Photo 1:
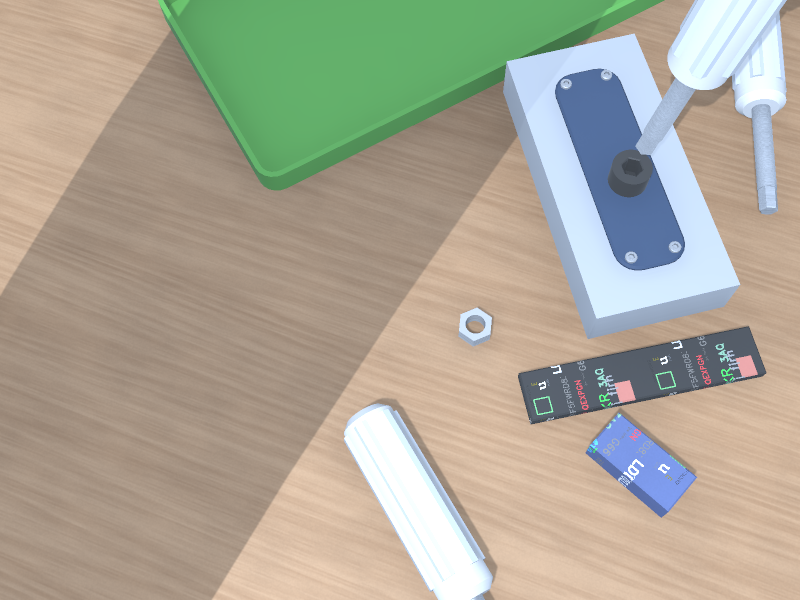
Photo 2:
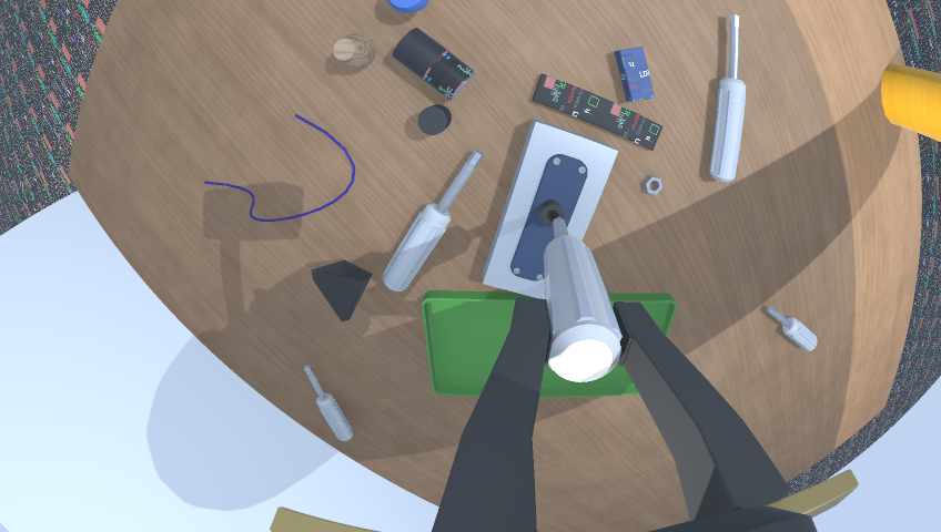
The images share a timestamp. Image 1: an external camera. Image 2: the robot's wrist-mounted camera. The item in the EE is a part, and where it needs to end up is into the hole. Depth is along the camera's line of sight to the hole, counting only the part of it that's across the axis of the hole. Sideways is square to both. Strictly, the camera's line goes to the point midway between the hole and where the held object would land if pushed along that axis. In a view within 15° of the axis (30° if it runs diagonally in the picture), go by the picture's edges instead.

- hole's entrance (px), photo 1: x=632, y=166
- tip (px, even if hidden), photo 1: x=644, y=147
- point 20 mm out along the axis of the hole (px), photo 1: x=642, y=139
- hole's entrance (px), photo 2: x=552, y=216
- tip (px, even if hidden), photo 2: x=558, y=222
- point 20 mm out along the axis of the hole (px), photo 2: x=557, y=227
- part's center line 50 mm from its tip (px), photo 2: x=565, y=253
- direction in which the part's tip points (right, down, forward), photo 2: [0.16, -0.40, 0.90]
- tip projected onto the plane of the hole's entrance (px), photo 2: x=554, y=212
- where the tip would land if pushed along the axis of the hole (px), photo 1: x=635, y=173
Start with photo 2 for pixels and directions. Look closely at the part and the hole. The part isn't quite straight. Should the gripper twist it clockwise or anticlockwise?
clockwise
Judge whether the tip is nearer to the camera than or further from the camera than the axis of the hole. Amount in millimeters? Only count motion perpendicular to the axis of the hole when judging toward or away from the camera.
nearer, 2 mm
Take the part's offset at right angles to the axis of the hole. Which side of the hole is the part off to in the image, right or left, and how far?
Right, 2 mm
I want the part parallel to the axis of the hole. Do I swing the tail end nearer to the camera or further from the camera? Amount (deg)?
further, 6°
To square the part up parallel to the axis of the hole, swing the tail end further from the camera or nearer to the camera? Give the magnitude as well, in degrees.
further, 6°
